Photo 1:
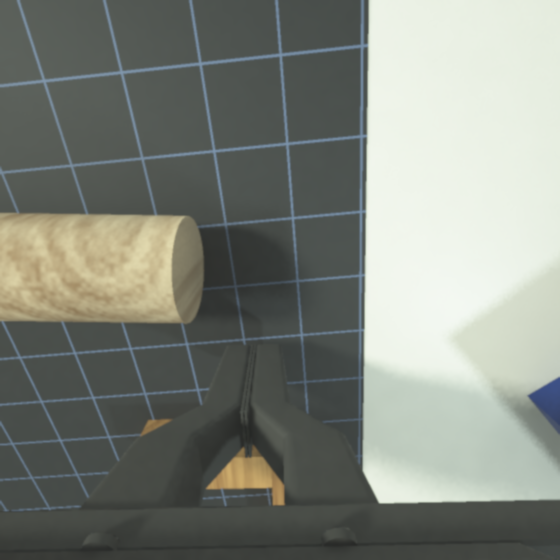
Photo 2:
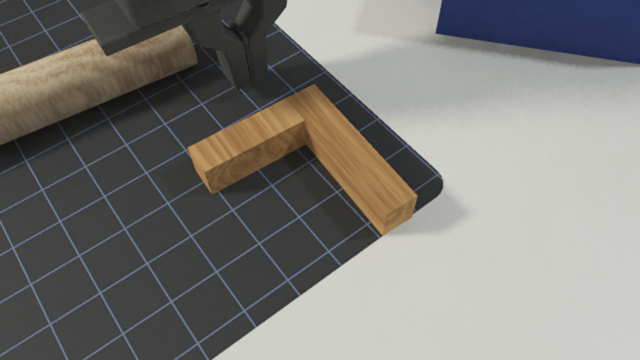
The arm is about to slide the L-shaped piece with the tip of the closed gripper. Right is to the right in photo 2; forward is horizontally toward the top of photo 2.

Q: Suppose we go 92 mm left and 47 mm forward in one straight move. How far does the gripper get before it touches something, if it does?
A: About 16 mm
